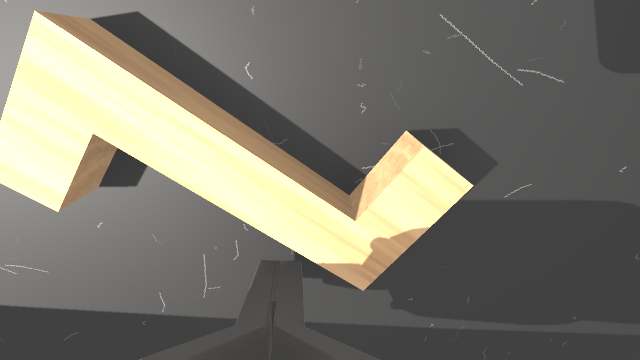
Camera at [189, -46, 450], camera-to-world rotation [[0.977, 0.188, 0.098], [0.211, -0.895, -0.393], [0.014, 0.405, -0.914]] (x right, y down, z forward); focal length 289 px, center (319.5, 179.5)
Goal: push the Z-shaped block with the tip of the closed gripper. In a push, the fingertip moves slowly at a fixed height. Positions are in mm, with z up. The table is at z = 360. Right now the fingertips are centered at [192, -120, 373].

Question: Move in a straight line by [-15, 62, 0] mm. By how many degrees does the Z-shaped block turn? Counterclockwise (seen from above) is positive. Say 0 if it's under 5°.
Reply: 42
